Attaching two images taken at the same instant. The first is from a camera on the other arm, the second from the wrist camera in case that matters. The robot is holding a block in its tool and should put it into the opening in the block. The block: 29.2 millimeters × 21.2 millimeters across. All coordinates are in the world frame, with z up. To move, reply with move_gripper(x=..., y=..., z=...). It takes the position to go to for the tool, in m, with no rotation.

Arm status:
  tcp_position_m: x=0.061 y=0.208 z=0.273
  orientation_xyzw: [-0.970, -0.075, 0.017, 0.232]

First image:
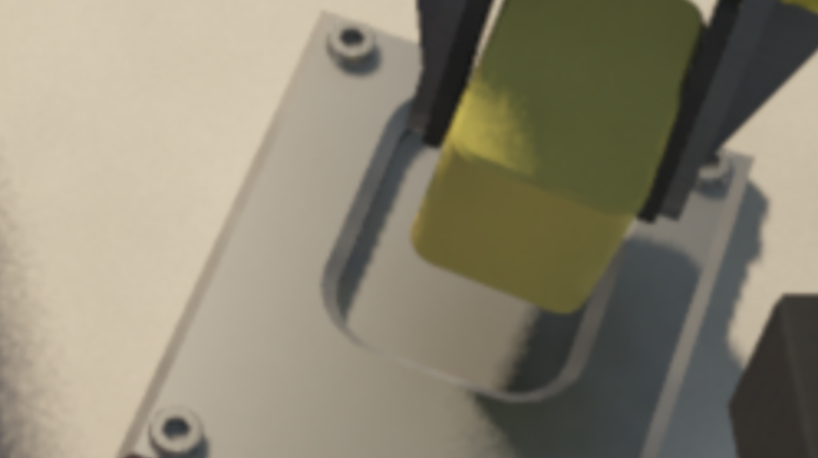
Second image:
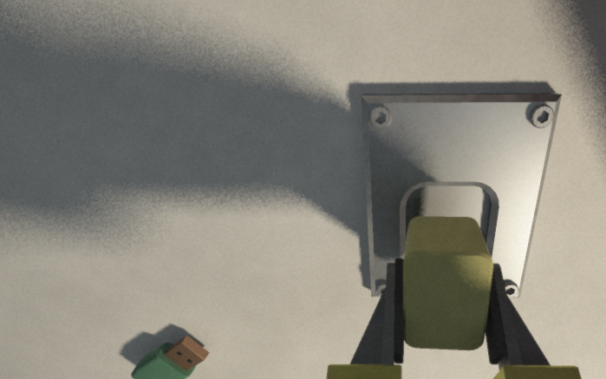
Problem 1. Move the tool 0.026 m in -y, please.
move_gripper(x=0.061, y=0.182, z=0.273)
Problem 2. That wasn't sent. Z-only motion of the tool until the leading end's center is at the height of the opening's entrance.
move_gripper(x=0.061, y=0.208, z=0.262)
